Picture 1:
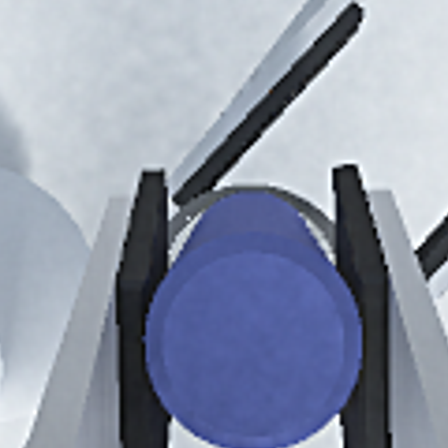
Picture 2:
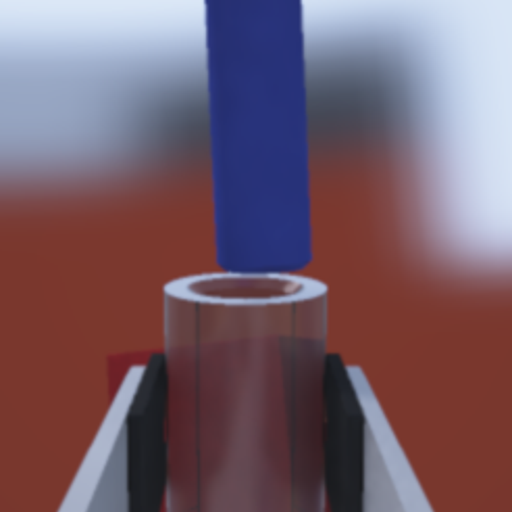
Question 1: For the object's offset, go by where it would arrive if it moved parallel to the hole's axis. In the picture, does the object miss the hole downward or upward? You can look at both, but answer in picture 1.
It misses upward in the picture.
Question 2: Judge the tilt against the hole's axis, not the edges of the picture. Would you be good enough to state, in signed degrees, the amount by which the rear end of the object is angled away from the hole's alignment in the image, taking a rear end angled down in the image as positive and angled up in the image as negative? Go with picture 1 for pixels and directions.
+4°
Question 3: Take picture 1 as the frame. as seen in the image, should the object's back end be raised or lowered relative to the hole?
it should be raised.
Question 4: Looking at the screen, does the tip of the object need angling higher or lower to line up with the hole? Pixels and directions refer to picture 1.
Lower
